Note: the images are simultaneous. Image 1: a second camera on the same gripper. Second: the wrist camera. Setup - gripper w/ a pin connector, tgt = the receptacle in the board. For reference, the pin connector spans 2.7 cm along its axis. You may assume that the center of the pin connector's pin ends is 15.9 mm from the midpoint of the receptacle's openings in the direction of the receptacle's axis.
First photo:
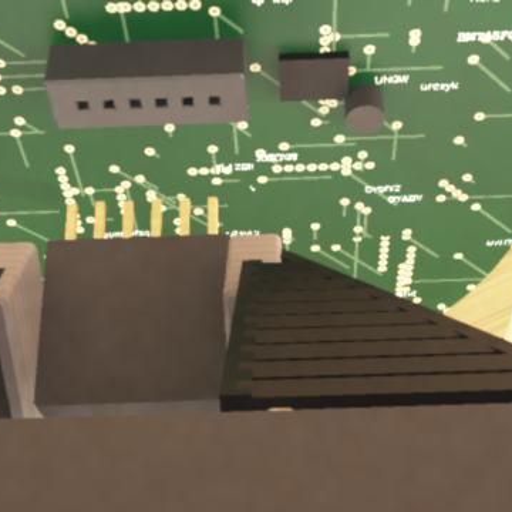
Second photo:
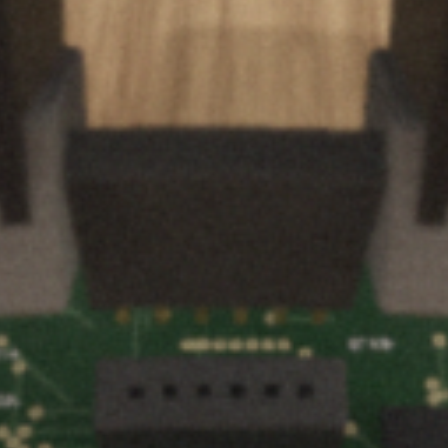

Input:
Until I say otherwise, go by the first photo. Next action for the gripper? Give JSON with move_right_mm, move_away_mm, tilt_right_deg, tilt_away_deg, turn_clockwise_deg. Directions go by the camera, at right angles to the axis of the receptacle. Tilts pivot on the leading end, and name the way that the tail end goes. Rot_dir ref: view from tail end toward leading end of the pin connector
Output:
{"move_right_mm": -0.3, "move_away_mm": -1.2, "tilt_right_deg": -2, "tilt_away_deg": -7, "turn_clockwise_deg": 0}

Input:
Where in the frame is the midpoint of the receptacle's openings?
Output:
(148, 104)

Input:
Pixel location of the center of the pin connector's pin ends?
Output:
(142, 202)

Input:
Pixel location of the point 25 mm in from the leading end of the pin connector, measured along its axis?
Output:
(136, 388)

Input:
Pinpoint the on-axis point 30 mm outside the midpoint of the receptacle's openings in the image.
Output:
(134, 289)

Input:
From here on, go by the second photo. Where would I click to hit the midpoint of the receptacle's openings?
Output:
(220, 389)

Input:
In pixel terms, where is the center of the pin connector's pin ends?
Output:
(221, 317)

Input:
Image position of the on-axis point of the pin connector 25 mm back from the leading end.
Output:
(224, 168)

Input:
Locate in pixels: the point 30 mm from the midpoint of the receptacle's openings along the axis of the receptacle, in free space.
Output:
(221, 212)

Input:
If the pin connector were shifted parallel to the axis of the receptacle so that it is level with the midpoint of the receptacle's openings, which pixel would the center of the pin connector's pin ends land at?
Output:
(220, 399)

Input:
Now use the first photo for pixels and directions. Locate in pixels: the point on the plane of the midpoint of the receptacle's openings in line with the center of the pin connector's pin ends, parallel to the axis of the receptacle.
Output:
(149, 110)
